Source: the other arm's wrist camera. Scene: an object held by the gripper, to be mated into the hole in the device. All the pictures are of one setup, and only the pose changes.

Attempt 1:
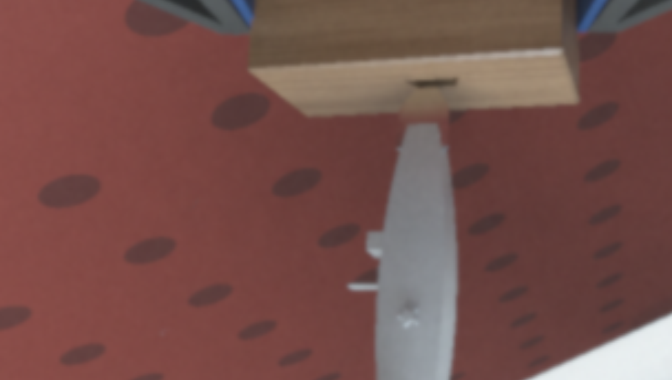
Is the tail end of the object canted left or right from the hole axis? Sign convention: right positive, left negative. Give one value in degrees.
-1.6

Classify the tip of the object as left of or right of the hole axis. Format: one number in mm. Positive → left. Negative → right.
0.7

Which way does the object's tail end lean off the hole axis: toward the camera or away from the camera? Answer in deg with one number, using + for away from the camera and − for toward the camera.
-6.6

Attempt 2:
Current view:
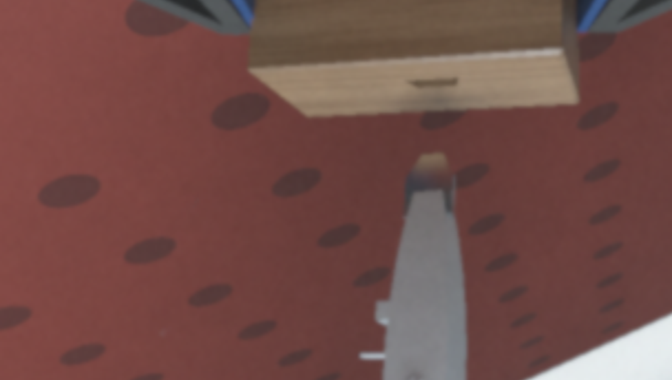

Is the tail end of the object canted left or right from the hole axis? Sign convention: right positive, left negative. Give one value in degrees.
-1.3

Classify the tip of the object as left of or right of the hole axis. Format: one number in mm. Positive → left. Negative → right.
-0.2

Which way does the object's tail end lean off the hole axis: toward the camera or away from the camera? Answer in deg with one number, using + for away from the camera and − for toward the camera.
-6.8

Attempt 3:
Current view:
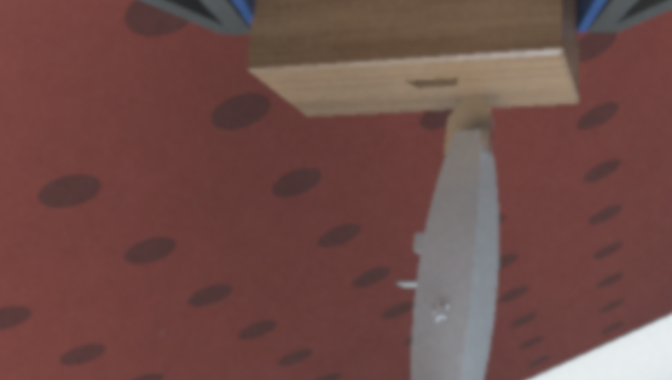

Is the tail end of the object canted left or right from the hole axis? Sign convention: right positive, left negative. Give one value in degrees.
-5.2

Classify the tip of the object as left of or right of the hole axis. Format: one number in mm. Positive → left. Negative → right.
-5.5

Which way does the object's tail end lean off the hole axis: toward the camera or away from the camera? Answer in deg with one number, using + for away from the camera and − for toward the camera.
-6.0

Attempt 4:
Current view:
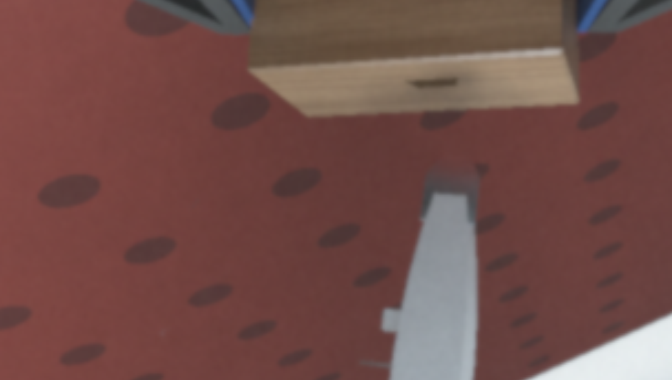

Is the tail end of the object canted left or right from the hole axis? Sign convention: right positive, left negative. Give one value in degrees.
-5.7

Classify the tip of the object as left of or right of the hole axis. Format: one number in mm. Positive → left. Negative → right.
-3.1

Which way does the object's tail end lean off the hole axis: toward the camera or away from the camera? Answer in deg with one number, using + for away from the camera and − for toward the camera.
2.0

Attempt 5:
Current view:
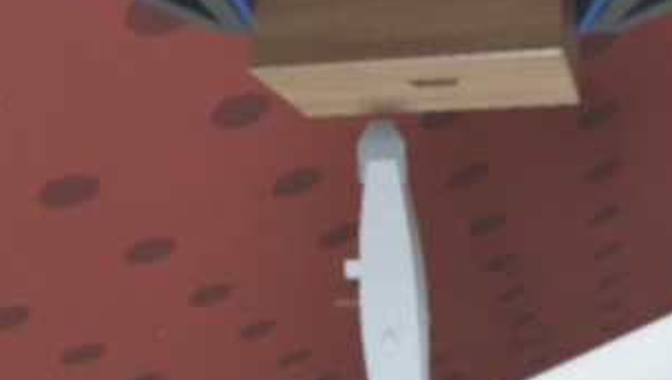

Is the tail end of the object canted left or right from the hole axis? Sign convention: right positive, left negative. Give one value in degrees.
5.3

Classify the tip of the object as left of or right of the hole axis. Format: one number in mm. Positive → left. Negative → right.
6.7

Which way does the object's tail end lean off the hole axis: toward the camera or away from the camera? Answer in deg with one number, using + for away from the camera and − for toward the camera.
19.1

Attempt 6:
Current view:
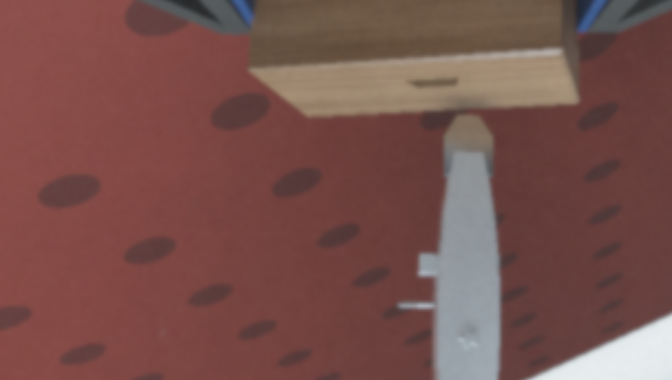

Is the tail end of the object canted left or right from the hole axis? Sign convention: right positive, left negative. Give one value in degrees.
0.0

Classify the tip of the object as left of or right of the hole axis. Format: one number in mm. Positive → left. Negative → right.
-4.4

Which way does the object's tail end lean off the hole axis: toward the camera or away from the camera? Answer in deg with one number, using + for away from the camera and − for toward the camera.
0.0

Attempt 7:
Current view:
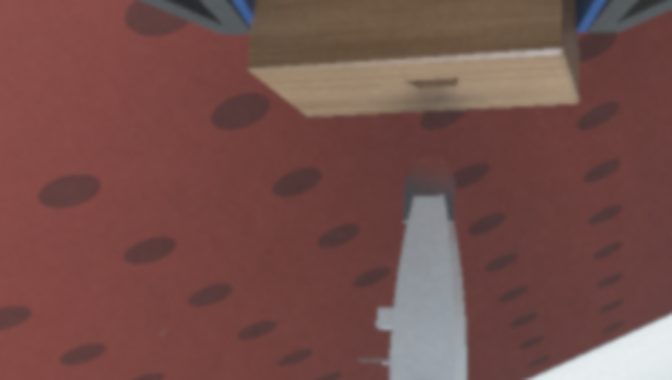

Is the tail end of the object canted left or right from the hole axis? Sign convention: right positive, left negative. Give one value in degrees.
0.0

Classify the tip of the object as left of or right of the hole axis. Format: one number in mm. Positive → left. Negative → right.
0.0

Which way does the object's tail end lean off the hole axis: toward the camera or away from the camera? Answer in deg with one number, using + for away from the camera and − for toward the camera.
0.0

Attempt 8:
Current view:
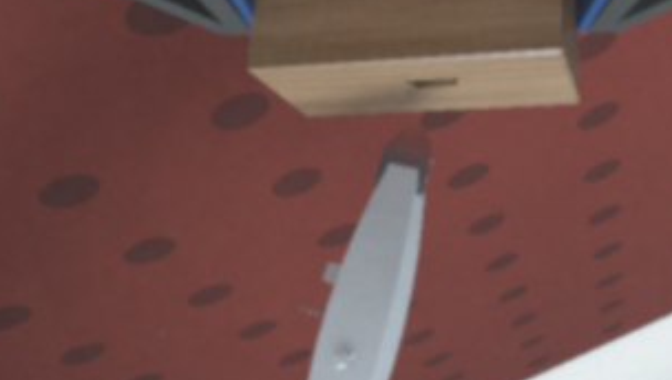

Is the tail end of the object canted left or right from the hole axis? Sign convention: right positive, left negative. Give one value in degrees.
-14.1

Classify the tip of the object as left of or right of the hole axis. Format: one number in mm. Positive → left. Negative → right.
1.8

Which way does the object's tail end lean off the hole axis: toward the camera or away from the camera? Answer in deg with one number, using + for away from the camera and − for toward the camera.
2.9
